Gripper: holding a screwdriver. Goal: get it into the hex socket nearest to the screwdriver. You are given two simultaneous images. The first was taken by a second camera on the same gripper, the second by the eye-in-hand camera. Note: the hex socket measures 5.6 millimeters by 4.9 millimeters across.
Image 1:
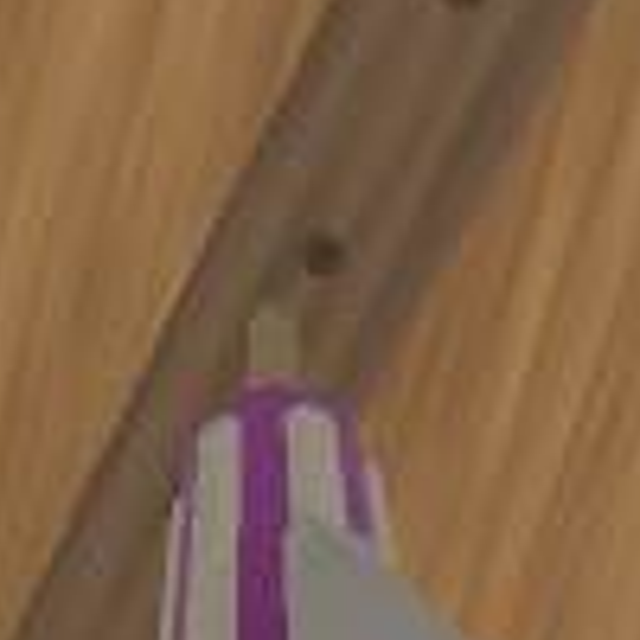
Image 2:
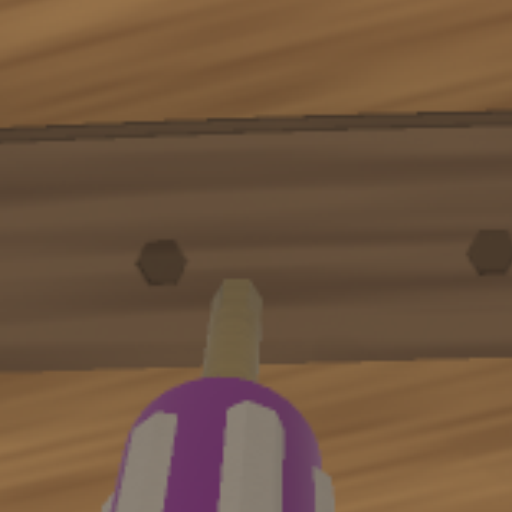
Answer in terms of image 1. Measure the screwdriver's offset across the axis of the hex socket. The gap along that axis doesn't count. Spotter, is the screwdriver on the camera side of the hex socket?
No
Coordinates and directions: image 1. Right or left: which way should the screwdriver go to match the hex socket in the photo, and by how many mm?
Right, 6.4 mm
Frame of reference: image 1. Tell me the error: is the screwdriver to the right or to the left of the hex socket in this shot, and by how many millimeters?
To the left, 6.4 millimeters
